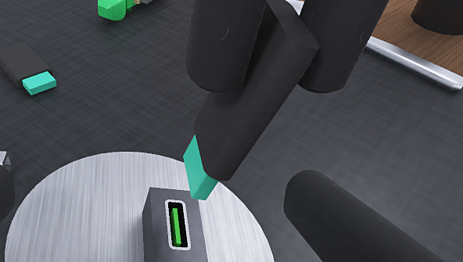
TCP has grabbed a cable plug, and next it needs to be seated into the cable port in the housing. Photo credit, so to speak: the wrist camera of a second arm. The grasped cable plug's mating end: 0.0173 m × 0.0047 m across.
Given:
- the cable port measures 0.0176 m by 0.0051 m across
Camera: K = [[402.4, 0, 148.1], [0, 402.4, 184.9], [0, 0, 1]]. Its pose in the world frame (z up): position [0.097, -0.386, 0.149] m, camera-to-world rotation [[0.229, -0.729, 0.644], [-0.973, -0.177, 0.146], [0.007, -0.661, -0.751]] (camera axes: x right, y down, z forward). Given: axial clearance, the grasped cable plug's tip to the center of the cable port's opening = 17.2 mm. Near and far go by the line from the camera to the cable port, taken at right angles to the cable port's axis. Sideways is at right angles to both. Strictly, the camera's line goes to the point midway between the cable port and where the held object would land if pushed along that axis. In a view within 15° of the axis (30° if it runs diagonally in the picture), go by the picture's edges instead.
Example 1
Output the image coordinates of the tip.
(193, 177)
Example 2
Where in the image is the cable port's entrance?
(177, 223)
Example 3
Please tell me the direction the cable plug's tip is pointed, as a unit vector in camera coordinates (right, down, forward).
[-0.32, 0.64, 0.70]
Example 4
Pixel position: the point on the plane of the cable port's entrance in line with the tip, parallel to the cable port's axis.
(179, 212)
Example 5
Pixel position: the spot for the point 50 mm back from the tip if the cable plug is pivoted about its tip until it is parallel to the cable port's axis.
(260, 14)
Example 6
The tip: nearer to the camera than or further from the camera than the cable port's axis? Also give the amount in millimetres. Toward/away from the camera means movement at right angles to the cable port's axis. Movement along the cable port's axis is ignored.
further, 4.7 mm
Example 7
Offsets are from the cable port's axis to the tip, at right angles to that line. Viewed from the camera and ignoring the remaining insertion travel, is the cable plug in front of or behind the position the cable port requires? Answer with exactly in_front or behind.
behind
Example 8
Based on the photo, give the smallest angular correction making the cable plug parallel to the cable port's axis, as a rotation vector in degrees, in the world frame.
[-7, -3, 0]
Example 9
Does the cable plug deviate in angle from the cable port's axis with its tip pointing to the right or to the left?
left
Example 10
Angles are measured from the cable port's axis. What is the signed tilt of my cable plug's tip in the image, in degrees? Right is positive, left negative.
-6.7°
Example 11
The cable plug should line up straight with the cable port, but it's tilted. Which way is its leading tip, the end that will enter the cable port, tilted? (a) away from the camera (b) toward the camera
b
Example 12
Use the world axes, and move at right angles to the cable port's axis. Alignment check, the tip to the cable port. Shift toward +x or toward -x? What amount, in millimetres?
-x, 4.7 mm
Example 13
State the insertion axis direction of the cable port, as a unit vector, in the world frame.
[-0.05, 0.18, -0.98]
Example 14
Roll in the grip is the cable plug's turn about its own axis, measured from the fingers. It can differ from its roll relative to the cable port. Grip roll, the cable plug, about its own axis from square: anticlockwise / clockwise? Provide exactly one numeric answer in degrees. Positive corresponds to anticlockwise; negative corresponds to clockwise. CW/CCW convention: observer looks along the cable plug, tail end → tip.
+0.1
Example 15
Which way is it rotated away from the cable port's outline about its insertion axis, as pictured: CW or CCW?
CCW
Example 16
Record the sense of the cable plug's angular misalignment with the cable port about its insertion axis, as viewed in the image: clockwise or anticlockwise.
anticlockwise
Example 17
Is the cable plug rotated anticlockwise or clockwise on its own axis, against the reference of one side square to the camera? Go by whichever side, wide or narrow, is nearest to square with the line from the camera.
anticlockwise
